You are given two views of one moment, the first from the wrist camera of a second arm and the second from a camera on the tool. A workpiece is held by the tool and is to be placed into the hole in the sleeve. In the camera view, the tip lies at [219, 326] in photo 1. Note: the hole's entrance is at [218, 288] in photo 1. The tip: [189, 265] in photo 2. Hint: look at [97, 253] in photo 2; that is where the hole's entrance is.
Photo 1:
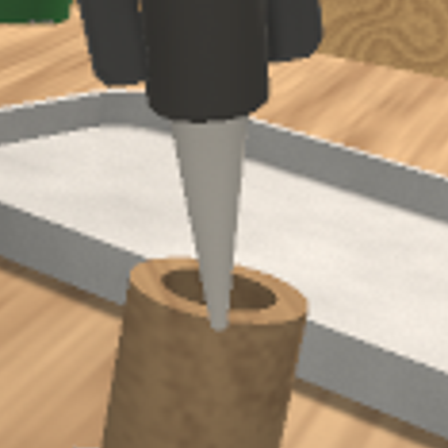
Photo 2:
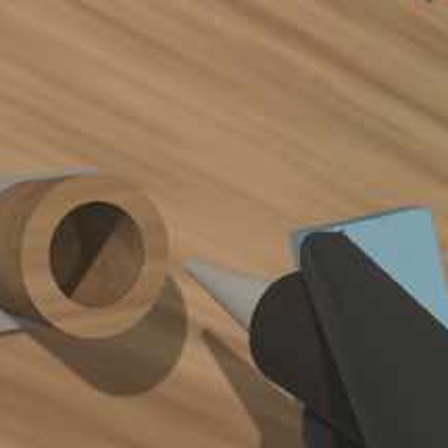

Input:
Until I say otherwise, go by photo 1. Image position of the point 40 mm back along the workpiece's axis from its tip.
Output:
[204, 32]
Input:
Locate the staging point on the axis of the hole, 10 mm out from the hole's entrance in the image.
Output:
[230, 222]
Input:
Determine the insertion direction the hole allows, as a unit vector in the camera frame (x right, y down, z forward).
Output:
[-0.10, 0.94, 0.31]
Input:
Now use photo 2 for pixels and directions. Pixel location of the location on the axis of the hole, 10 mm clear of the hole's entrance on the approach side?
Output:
[121, 256]
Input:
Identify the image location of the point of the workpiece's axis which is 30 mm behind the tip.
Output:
[291, 324]
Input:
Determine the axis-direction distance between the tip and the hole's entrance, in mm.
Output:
0.4 mm
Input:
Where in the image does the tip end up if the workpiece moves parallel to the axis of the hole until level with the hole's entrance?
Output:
[188, 265]
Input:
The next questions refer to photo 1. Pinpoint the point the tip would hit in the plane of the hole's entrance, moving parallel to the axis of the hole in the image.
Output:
[218, 329]
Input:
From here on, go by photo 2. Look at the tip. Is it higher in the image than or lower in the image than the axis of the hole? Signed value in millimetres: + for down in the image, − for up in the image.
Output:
+0.4
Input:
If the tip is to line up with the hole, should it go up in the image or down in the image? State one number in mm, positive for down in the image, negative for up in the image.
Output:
-0.4
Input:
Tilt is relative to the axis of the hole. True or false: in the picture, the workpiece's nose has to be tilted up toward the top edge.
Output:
False
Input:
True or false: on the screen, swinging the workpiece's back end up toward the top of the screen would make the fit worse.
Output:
False
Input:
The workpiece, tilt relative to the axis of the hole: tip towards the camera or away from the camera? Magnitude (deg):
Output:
towards, 3°
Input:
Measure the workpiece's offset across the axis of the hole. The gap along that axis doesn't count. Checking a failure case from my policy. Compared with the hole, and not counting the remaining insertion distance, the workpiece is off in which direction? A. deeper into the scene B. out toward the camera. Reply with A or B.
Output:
A
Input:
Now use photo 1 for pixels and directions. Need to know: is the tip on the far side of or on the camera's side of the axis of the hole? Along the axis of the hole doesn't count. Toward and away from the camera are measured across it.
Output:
camera's side
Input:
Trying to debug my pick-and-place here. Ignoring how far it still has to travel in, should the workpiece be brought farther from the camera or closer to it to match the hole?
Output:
Farther
